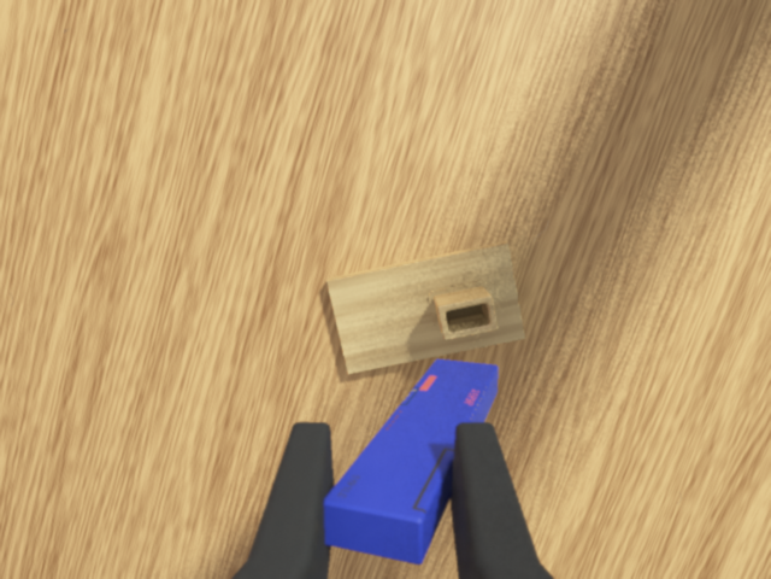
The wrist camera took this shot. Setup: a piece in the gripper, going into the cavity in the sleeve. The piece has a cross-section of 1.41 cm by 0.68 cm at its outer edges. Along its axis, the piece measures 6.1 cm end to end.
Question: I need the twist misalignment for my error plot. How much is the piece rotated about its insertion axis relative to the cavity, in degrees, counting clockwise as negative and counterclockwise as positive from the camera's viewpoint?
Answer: -12°

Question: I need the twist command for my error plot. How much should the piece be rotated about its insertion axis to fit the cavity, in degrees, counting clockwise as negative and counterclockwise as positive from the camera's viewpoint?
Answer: 12°

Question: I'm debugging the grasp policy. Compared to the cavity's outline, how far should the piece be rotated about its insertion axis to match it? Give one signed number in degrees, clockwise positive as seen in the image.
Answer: -12°

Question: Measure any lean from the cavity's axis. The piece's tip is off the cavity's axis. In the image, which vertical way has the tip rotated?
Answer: Up

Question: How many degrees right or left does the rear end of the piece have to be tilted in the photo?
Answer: 19° right.

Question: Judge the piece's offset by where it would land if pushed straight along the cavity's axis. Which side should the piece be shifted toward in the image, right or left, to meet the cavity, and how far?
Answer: Right, 11.0 mm

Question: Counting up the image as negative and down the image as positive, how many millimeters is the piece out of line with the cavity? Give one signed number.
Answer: -6.3 mm

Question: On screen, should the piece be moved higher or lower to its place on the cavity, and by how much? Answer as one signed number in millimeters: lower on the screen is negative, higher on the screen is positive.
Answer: -6.3 mm

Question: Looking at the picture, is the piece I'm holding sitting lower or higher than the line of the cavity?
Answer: higher
